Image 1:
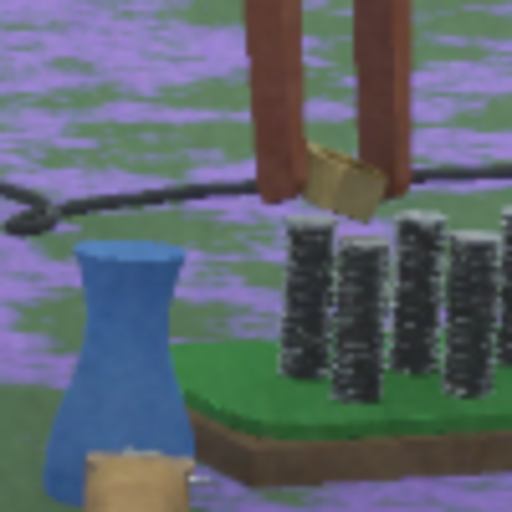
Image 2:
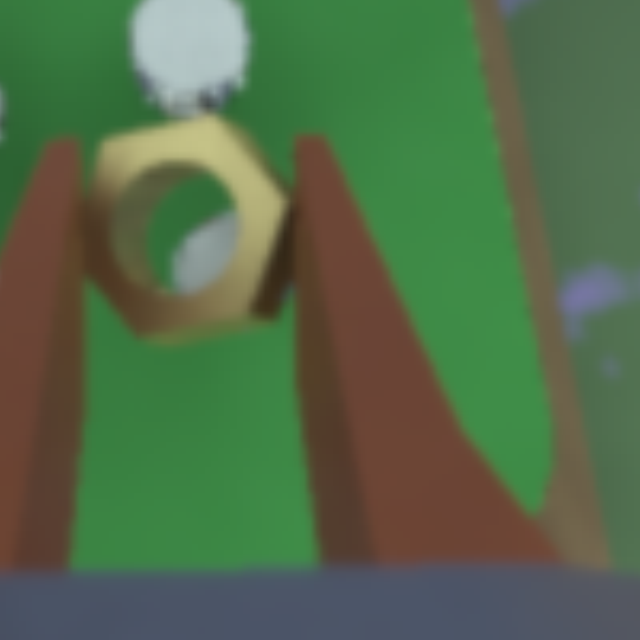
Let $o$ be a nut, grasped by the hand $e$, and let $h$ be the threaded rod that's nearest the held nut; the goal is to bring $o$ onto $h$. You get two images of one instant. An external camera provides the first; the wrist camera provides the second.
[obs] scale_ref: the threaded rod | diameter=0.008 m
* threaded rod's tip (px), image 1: (311, 219)
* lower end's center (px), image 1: (328, 204)
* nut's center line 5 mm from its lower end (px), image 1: (341, 172)
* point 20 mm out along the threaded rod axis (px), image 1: (318, 81)
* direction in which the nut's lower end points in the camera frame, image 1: [-0.38, 0.92, 0.08]
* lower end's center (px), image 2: (208, 239)
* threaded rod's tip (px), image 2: (234, 273)
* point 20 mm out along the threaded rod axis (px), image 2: (240, 266)
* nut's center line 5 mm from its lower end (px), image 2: (183, 230)
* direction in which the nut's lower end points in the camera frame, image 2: [0.32, 0.13, 0.94]
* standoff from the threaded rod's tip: 2.5 mm
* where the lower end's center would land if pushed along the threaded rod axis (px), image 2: (208, 240)
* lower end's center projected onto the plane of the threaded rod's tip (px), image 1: (327, 221)
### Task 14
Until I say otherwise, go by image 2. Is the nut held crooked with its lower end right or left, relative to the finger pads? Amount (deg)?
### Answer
19° right
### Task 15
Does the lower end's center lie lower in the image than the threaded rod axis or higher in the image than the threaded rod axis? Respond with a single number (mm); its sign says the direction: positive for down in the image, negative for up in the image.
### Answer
-2.2
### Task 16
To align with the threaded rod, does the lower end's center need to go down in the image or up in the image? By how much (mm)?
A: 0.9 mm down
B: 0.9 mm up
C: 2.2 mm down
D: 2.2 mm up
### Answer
C
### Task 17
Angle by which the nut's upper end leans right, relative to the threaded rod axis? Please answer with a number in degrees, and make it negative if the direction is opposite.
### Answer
-19
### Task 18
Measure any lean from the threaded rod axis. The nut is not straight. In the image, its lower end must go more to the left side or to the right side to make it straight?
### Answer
left
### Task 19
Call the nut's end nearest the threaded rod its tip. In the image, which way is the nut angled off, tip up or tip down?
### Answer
Tip down
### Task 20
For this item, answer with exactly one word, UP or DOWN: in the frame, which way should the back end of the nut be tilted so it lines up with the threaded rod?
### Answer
DOWN
